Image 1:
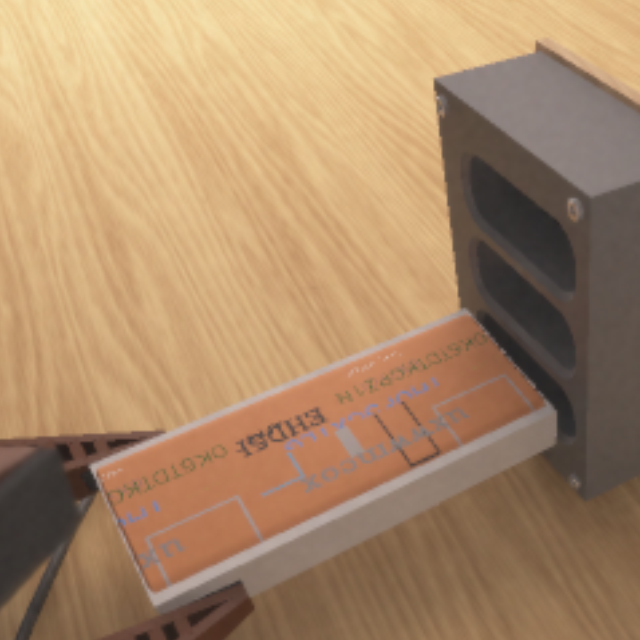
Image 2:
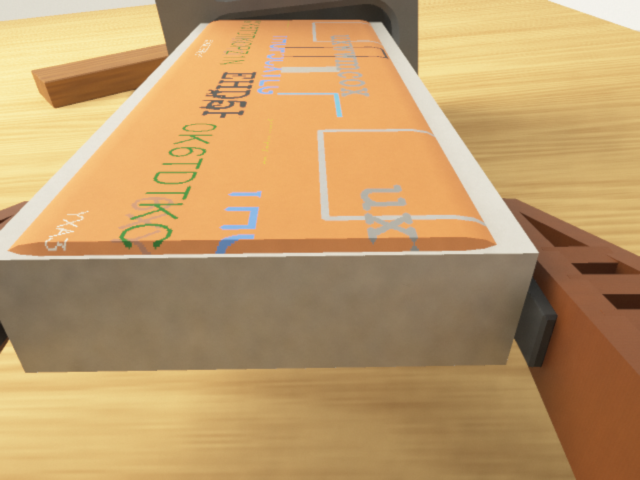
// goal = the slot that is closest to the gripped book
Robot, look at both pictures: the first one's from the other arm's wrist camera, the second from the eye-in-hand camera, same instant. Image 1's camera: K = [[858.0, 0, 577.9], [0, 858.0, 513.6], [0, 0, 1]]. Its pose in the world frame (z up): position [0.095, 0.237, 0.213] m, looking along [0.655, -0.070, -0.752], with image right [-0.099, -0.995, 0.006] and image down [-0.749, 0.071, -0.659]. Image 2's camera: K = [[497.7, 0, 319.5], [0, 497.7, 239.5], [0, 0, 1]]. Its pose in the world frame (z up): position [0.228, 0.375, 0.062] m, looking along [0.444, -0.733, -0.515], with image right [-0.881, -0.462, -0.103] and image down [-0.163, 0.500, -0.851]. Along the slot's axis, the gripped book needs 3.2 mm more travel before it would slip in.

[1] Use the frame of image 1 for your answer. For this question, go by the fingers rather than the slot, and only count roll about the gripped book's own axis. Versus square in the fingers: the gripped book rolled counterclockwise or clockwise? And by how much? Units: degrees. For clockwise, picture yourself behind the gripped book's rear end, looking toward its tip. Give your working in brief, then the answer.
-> Across its tip, its midline runs from [466, 324] to [555, 427]
Square in the fingers, that would run from [466, 324] to [555, 427]
So it's rolled about 0°
So: 0°
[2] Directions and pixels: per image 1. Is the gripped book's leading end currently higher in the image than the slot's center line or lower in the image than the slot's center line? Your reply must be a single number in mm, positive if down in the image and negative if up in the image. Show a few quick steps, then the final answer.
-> Tip at [509, 373], slot at [522, 375]
Gap along the axis ≈ 3.2 mm
Pushed straight in, it lands at [517, 370]
Its miss has a component of 6.9 px up in the image
Scale that way ≈ 3.13 px/mm
Offset = 6.9 / 3.13 = 2.2 mm
So: -2.2
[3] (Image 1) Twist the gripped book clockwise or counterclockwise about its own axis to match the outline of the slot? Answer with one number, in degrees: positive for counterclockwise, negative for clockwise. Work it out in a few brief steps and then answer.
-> Across its tip, its midline runs from [466, 324] to [555, 427]
Matched to the slot, that would run from [467, 331] to [555, 420]
So it's rolled about 6° clockwise
So: 6
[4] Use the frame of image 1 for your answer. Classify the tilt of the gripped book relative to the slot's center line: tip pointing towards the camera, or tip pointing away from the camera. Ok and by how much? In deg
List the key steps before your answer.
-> If it were straight, the gripped book would be seen about 69° from end-on
It's seen about 70° from end-on
Its rear end leans 70 - 69 = 1° away from the camera, so its tip points towards the camera
So: Towards, 1°
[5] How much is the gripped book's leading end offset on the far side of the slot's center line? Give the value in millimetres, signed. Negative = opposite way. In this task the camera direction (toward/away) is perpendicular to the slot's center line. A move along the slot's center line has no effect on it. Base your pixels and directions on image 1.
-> 2.5
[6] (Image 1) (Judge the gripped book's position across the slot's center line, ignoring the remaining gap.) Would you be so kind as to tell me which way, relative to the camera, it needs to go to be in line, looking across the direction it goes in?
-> Toward the camera
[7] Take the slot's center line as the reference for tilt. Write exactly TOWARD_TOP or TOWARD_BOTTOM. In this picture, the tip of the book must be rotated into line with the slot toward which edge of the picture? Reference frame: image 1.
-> TOWARD_BOTTOM
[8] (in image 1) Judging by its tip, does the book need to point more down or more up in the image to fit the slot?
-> down
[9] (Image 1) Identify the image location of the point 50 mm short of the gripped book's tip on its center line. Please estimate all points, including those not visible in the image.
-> [369, 437]
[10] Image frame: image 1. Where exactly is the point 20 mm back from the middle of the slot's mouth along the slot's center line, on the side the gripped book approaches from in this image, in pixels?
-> [468, 397]
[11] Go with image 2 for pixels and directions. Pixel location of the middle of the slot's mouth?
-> [301, 46]
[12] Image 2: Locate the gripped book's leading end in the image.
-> [290, 49]
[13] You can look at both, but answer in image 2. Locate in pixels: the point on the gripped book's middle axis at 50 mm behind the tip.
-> [284, 100]
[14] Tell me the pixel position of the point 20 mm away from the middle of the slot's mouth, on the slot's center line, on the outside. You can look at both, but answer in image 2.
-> [299, 59]
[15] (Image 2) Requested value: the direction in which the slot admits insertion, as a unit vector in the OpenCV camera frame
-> [-0.01, -0.52, 0.86]
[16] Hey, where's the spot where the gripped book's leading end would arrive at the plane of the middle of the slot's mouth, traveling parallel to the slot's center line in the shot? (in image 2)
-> [291, 48]
